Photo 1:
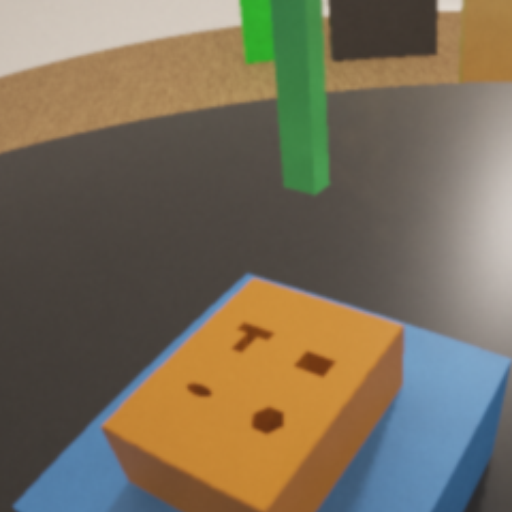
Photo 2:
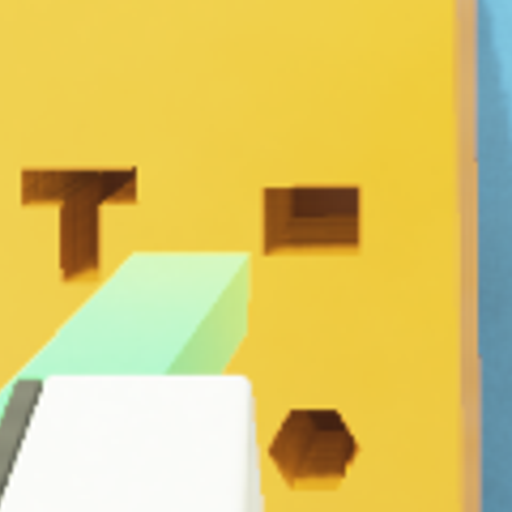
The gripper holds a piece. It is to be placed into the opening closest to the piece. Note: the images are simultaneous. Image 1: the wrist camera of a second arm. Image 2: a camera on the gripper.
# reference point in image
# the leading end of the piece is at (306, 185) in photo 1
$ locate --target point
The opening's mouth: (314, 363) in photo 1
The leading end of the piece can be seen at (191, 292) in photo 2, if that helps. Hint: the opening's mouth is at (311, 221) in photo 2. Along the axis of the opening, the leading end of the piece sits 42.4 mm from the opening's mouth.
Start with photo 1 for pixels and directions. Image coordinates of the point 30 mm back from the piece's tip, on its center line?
(297, 31)

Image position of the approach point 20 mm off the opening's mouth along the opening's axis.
(307, 293)

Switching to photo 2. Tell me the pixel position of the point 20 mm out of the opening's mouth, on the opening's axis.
(269, 279)

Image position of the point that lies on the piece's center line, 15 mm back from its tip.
(139, 359)

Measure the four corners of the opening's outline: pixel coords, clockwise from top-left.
(262, 187), (359, 185), (360, 254), (262, 256)

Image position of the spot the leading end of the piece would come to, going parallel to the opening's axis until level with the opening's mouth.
(299, 165)

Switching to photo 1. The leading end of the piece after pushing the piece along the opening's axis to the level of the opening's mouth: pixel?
(321, 350)

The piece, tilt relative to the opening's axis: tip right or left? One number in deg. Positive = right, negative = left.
-1

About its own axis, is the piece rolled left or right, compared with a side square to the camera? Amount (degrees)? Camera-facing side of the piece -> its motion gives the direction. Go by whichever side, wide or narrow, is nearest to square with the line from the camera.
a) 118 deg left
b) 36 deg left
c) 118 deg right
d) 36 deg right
b

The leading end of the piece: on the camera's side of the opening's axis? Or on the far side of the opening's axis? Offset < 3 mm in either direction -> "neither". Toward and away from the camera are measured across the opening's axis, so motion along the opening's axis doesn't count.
Far side

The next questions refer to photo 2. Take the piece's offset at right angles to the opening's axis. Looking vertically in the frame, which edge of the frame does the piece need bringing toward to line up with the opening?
The bottom edge

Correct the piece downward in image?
Yes
